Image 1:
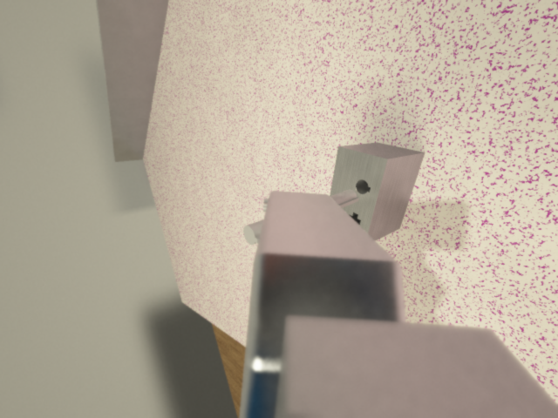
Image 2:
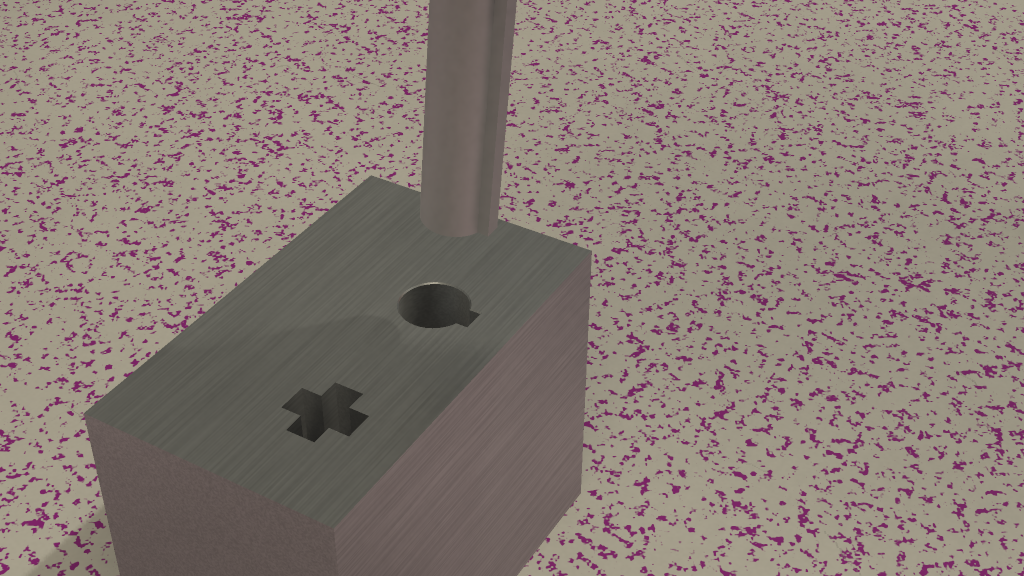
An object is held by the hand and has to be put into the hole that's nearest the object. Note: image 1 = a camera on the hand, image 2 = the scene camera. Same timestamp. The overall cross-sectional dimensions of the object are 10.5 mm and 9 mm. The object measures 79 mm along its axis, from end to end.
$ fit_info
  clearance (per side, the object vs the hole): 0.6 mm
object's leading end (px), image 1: (350, 196)
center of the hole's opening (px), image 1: (361, 187)
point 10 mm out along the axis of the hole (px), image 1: (352, 189)
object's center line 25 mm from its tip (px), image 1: (326, 205)
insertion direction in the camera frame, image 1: [0.80, -0.21, 0.56]
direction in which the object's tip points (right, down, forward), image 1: [0.75, -0.25, 0.61]
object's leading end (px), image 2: (454, 215)
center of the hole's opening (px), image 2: (434, 304)
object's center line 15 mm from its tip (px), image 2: (459, 121)
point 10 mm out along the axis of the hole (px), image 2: (432, 247)
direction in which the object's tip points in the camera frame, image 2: [-0.07, 0.76, 0.64]
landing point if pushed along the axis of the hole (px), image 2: (456, 321)
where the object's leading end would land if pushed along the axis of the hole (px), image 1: (367, 191)
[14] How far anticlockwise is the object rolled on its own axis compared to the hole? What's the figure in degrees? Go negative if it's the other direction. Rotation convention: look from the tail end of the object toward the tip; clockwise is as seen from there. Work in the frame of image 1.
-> 0
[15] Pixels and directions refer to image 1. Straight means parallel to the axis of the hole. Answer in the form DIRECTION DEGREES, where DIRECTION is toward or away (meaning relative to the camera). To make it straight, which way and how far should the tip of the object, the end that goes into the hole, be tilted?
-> toward 4
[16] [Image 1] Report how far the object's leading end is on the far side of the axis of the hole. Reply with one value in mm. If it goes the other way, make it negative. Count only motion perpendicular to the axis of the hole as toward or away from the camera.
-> -3.1
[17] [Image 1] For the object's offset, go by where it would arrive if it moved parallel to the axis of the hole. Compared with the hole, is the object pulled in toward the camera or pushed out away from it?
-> Pulled in
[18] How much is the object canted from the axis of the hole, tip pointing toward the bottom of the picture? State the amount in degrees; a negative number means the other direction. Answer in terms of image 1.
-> -3
